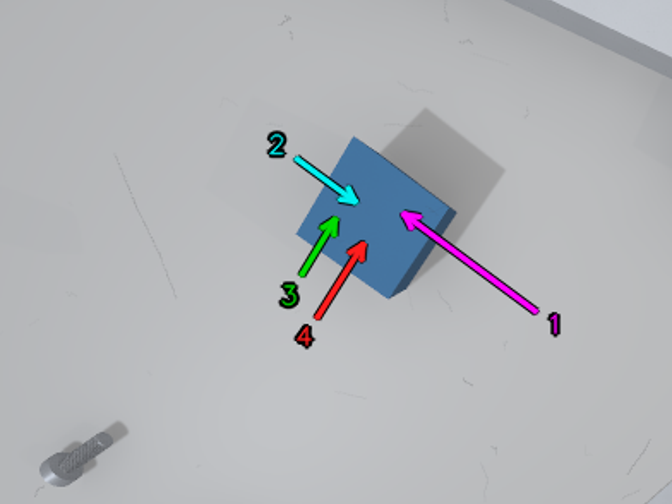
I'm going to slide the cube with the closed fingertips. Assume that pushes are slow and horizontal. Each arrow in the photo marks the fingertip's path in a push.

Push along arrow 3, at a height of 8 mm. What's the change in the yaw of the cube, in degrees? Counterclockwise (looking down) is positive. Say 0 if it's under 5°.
-26
